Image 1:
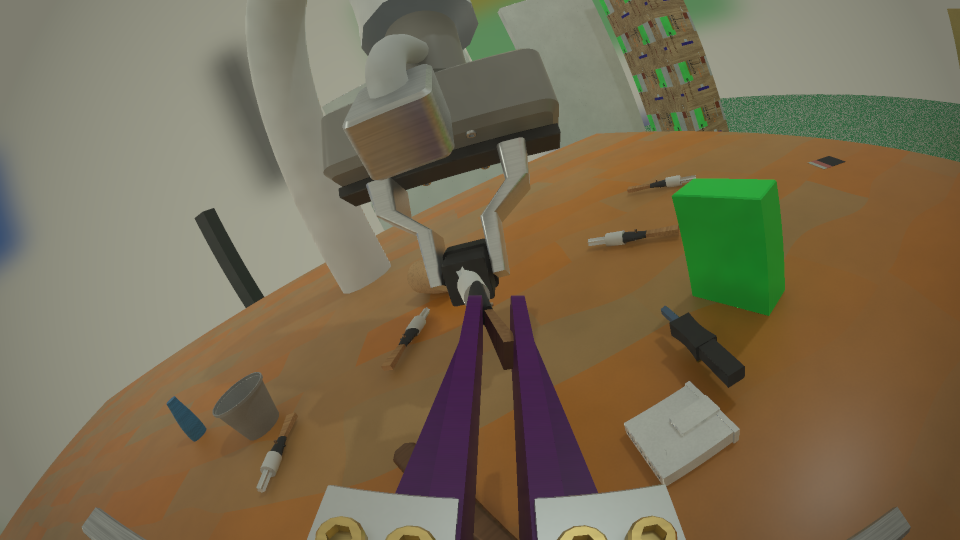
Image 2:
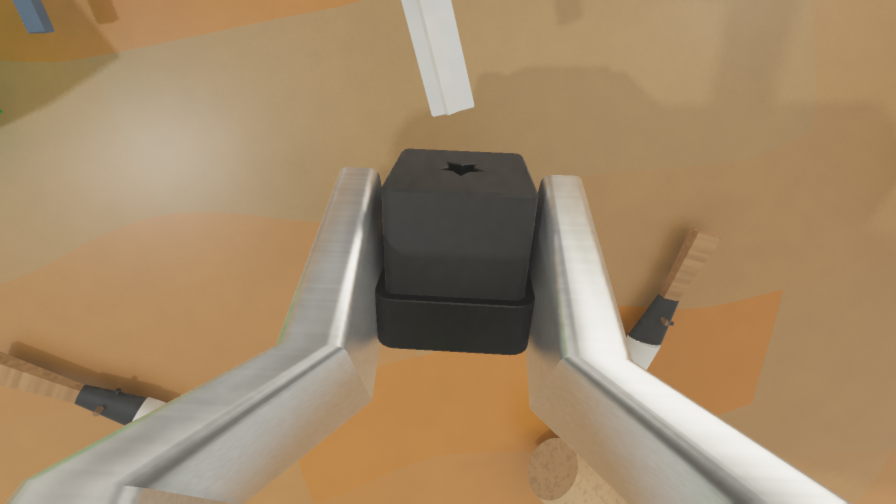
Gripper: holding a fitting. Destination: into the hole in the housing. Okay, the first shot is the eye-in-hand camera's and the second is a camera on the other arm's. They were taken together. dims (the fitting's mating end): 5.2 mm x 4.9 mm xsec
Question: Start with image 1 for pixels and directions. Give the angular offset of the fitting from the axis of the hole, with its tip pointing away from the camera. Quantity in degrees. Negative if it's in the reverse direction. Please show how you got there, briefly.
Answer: Tip at [462, 272]
50 mm back along its center line: [494, 327]
If it were straight, that would be at [443, 336]
The difference has a component of 18.0 px towards the camera
At about 3.09 px/mm, that's 18.0 / 3.09 = 5.8 mm
Its back end leans asin(5.8 / 50) = 7° that way, so its tip points away from the camera
Answer: 7
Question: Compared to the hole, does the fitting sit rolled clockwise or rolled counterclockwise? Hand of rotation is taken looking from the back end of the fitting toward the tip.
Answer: clockwise
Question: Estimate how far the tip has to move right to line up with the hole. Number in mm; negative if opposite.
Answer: 3.2
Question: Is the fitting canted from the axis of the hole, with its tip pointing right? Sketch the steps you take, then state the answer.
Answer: Tip at [462, 272]
50 mm back along its center line: [494, 327]
If it were straight, that would be at [443, 336]
The difference has a component of 47.2 px right
At about 3.59 px/mm, that's 47.2 / 3.59 = 13.1 mm
Its back end leans asin(13.1 / 50) = 15° that way, so its tip points left
Answer: no
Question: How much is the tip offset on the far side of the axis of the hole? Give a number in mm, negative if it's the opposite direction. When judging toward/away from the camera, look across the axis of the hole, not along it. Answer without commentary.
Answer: -7.4
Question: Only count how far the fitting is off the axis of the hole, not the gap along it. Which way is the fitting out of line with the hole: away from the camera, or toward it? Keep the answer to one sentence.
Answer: It is out of line toward the camera.
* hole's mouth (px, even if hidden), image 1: [467, 282]
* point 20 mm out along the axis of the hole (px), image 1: [462, 302]
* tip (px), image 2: [455, 110]
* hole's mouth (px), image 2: [461, 168]
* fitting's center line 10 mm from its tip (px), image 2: [431, 14]
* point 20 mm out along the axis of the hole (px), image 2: [469, 5]
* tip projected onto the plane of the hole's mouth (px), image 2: [452, 186]
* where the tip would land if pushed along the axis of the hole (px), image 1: [464, 265]
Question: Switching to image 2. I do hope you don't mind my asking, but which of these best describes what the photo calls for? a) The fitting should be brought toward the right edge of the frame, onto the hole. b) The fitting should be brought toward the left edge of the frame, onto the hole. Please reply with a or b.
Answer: a
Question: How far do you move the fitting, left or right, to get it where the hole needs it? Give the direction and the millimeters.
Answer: 1.1 mm right
